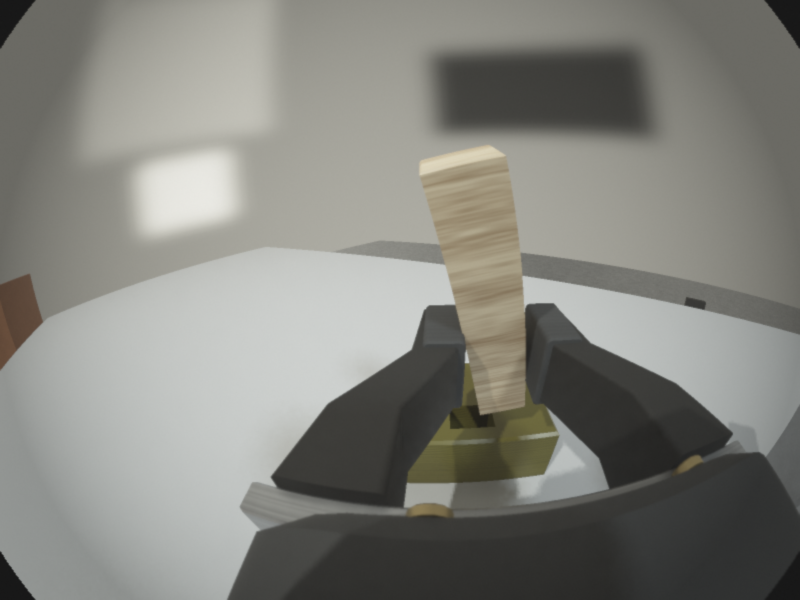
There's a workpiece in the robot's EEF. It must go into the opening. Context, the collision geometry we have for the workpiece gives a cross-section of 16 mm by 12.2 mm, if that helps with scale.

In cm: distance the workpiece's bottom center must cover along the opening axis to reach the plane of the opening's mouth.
1.42 cm
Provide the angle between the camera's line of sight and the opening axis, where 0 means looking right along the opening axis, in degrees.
48°
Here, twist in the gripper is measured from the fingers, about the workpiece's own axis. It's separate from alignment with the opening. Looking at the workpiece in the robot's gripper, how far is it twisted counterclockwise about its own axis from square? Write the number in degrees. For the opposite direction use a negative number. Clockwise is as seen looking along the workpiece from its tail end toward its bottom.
2
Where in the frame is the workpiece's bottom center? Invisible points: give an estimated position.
[500, 397]
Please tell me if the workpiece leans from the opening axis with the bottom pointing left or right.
Right
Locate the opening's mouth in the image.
[471, 416]
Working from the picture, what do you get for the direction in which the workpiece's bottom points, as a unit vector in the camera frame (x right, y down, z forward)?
[0.30, 0.77, 0.57]
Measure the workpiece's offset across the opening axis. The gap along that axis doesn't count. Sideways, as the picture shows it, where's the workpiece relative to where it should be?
Too far right
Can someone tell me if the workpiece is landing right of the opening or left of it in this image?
It's landing right of it.
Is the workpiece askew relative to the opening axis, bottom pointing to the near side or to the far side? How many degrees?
Far side, 20°
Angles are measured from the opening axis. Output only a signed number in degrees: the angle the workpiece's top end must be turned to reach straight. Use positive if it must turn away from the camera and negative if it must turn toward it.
20
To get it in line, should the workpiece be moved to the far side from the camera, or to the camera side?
To the far side from the camera, 3.8 mm.
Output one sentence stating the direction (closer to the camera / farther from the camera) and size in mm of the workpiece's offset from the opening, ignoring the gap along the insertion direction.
The workpiece is 3.8 mm closer to the camera.
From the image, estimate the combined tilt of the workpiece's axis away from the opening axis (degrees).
22°
